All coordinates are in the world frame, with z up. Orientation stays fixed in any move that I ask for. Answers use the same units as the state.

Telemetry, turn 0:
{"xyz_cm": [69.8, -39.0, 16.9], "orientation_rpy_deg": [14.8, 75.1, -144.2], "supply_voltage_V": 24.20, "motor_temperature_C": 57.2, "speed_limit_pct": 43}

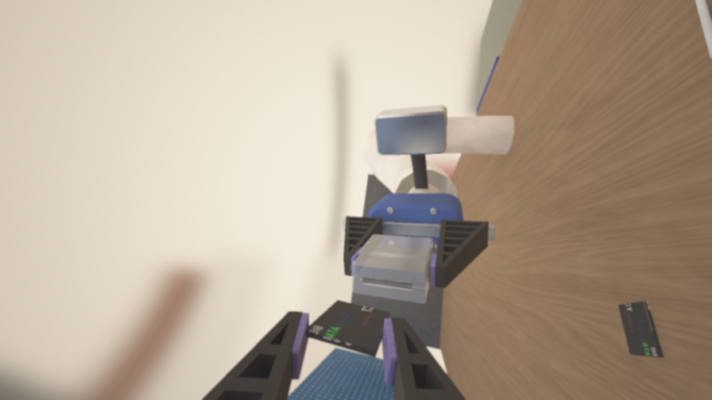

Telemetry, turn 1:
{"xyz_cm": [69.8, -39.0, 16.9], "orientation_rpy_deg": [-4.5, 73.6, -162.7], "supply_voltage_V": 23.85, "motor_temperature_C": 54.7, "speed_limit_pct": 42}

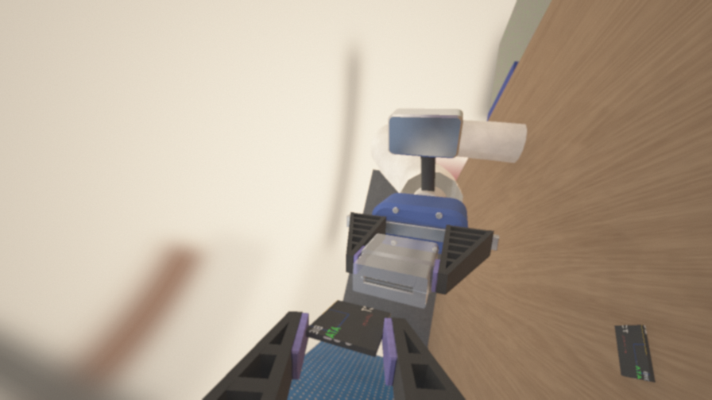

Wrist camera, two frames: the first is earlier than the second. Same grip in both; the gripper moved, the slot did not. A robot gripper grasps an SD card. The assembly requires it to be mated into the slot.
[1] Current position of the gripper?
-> [69.8, -39.0, 16.9]
